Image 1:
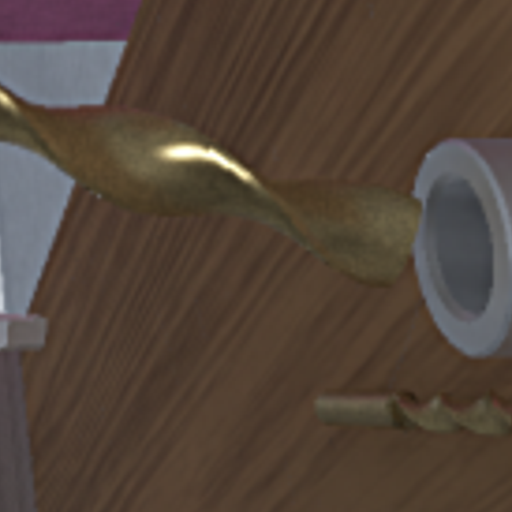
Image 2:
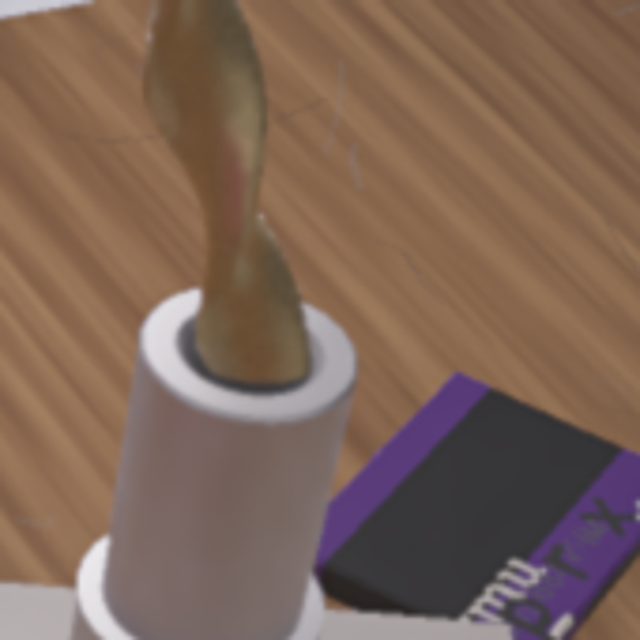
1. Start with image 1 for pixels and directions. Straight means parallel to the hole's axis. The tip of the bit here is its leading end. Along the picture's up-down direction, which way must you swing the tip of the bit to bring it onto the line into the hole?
Upward
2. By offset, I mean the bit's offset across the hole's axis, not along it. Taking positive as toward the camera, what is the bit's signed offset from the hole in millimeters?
-6 mm
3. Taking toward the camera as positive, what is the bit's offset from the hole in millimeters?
-6 mm
